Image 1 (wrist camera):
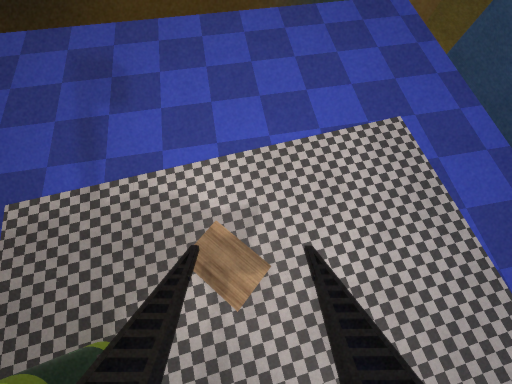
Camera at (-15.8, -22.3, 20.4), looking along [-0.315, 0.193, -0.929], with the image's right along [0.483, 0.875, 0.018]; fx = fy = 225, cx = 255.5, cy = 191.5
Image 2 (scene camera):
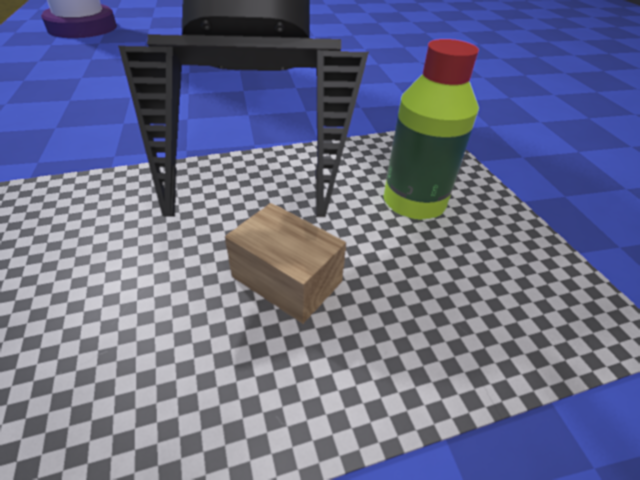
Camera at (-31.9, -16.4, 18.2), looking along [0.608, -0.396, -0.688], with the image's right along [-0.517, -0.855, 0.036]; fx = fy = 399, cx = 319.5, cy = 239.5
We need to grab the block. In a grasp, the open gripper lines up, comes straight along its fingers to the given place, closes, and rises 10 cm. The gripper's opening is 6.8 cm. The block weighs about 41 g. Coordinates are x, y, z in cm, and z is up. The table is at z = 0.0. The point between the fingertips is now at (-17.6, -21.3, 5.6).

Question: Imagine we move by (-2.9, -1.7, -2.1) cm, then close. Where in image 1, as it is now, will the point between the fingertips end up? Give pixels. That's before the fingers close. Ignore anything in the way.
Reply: (214, 228)

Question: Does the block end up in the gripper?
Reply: No.
